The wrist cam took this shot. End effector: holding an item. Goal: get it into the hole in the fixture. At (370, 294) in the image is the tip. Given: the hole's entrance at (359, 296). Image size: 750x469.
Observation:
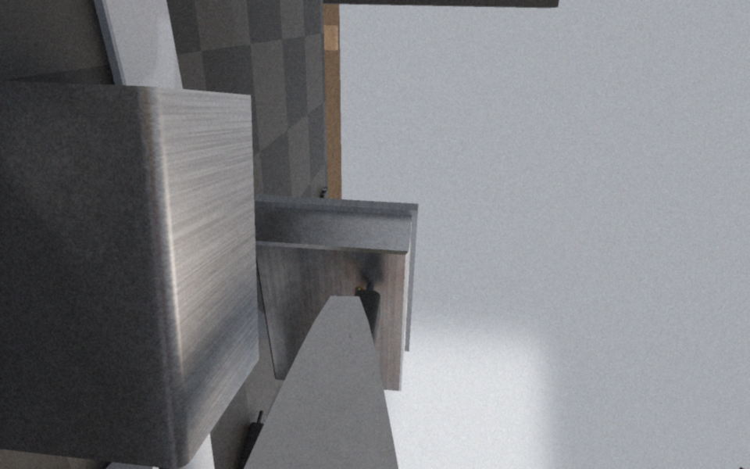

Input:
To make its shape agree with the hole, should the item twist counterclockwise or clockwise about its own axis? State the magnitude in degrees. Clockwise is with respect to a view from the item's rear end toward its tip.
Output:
0 degrees
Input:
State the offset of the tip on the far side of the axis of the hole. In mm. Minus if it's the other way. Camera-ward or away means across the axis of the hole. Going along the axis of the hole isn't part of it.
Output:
-3
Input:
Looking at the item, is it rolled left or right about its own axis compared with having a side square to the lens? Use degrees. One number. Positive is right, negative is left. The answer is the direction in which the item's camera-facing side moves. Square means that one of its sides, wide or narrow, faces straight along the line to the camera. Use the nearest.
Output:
-10
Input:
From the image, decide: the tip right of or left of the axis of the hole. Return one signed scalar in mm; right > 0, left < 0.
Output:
3
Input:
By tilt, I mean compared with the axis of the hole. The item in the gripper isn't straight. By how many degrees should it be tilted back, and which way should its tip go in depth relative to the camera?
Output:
10°, tip toward the camera
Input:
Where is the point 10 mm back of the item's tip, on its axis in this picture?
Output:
(366, 310)
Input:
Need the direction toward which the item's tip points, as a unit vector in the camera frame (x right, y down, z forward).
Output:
[0.11, -0.38, 0.92]
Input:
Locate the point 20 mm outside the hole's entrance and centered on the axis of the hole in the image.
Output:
(349, 340)
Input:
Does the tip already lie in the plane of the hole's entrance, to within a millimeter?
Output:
yes
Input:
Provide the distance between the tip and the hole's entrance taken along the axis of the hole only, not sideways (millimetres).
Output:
1
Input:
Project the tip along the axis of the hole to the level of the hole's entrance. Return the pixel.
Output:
(370, 292)
